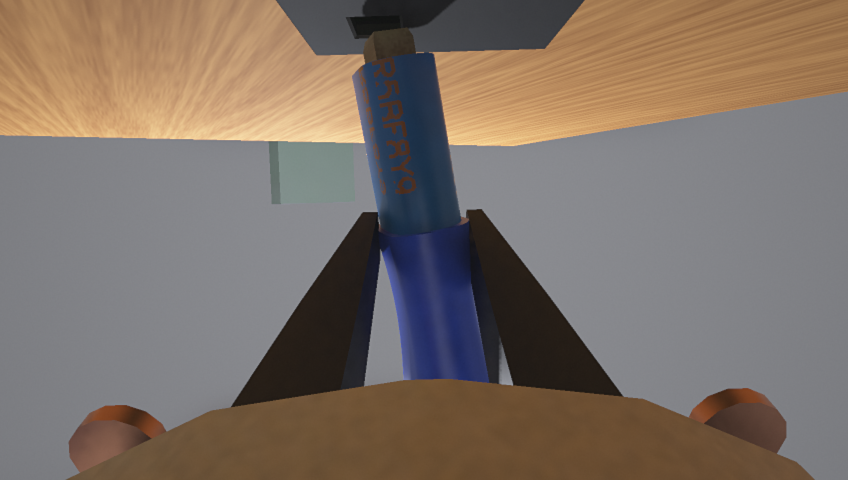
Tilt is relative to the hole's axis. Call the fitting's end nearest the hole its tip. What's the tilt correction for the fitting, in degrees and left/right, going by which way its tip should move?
9° right
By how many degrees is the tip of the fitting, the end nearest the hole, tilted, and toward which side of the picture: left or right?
9° to the left
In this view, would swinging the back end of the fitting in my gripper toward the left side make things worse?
No
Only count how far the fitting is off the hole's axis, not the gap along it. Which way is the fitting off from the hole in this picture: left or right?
right
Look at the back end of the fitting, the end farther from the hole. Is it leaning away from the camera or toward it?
Away
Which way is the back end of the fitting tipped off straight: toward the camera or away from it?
The back end is tipped away from the camera.
